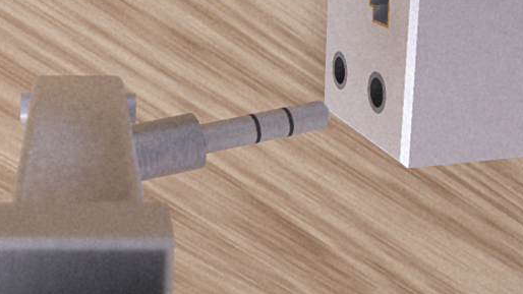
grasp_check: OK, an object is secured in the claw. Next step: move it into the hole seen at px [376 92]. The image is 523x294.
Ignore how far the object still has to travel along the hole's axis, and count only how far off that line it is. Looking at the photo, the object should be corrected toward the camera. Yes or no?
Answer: No
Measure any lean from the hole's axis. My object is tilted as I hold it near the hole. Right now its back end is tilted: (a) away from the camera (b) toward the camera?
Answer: b
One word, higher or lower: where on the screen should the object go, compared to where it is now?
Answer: higher
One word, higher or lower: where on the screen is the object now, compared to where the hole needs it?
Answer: lower
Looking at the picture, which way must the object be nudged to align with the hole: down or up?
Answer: Up
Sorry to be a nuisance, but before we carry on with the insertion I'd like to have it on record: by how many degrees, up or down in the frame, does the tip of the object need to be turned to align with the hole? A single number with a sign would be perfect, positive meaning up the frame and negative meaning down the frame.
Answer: -6°
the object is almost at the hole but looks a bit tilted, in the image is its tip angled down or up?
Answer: its tip is angled up.
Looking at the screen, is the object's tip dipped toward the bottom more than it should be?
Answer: No
